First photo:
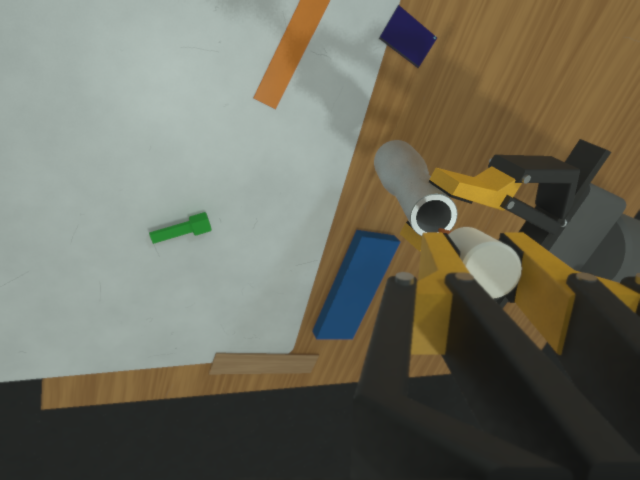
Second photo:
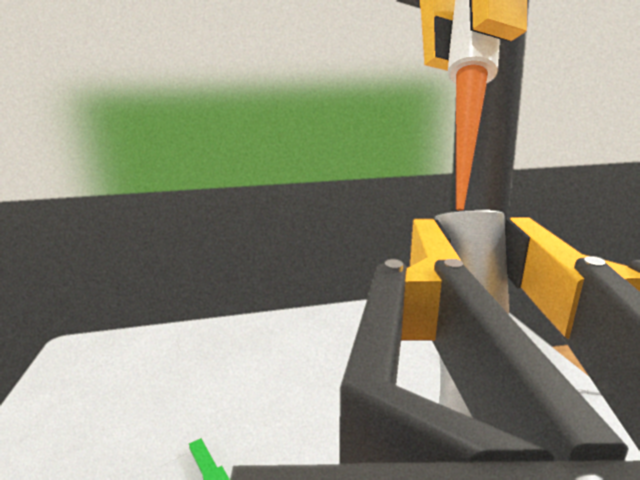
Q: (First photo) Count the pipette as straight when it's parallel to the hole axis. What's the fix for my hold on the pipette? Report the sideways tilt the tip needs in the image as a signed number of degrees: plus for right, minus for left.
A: -5°
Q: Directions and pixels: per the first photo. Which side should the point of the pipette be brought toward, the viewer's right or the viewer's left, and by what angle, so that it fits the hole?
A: The viewer's left, 5°
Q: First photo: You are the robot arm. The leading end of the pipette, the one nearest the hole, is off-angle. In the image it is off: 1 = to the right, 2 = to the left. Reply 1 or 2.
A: 1
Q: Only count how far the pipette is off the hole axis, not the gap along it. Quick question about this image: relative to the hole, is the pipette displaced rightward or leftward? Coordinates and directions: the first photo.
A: It's displaced rightward.
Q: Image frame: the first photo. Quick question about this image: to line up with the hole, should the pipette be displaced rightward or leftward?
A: It should be displaced leftward.
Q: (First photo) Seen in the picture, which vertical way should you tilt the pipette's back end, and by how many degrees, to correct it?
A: Down, 14°
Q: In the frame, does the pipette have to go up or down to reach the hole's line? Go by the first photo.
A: It has to go up in the frame.
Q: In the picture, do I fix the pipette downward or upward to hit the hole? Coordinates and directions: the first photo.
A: Fix it upward in the picture.
